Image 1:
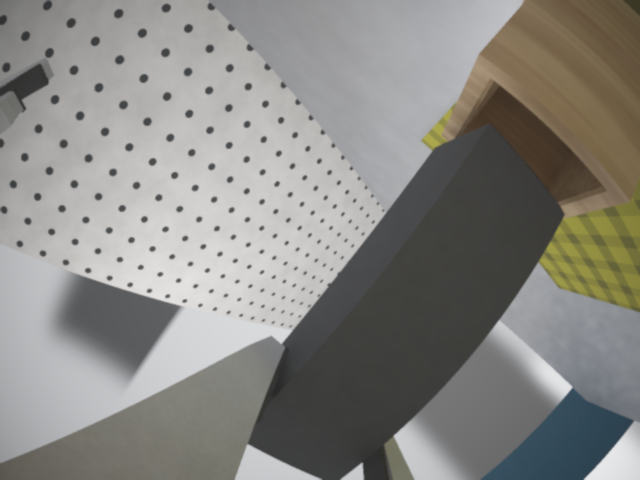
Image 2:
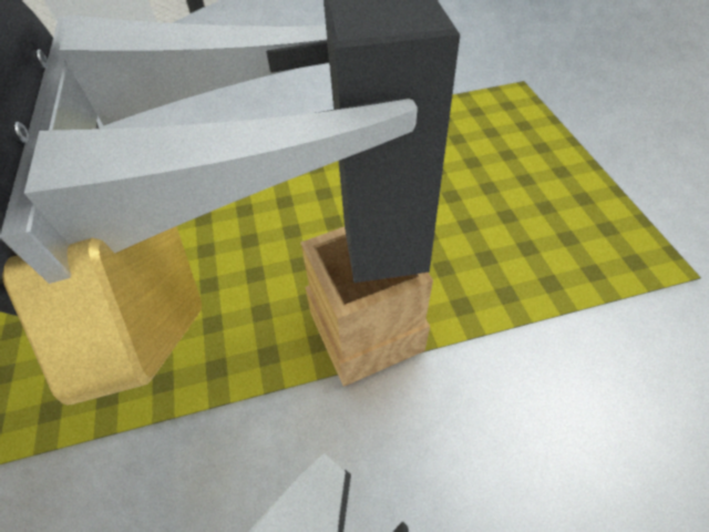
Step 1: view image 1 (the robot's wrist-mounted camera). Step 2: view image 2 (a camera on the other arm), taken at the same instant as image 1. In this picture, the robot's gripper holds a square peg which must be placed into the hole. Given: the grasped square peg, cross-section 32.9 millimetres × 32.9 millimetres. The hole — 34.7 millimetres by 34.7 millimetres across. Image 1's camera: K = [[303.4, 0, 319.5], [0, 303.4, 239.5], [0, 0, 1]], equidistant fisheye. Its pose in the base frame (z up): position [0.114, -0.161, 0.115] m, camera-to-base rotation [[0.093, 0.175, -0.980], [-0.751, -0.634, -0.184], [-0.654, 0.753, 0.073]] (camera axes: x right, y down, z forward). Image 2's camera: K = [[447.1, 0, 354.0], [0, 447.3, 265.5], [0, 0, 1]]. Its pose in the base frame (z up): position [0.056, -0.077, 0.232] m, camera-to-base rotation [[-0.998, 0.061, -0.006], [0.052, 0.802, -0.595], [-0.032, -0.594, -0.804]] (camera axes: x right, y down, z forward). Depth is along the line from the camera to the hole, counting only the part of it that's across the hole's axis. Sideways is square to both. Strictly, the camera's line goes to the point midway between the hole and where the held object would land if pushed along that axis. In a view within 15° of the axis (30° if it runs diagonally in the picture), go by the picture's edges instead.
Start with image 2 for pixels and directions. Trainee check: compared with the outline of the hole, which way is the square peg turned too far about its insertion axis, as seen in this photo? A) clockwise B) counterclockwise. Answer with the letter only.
A
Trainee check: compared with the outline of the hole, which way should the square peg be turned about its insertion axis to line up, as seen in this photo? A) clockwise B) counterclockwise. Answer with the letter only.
B
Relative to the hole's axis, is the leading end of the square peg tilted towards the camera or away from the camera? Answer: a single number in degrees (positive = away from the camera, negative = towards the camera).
-3
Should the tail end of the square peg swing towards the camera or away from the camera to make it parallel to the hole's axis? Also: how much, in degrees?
3° towards
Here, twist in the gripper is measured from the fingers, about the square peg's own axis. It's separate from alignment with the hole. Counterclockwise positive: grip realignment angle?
+6°
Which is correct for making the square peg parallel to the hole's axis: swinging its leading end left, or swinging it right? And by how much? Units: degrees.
1° left
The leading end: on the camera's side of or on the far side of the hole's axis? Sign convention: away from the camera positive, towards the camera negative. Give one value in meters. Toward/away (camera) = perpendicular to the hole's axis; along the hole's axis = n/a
0.003
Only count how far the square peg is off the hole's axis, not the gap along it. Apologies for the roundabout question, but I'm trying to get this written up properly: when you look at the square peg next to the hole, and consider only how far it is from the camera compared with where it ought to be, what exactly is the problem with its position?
It's too far from the camera
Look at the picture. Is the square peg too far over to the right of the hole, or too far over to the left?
right
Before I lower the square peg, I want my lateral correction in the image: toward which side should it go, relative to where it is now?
The left.
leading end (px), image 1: (498, 173)
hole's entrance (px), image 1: (521, 158)
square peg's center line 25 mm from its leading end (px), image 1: (452, 241)
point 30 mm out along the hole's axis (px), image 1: (458, 243)
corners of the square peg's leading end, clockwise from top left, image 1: (440, 146), (491, 125), (561, 208), (500, 206)
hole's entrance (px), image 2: (364, 260)
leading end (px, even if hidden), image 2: (385, 251)
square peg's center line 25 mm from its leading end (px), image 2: (385, 210)
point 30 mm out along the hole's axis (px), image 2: (363, 215)
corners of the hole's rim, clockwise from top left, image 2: (315, 246), (381, 222), (416, 275), (344, 303)
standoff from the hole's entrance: 0.003 m
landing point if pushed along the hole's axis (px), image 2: (384, 255)
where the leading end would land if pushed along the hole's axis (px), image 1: (503, 165)
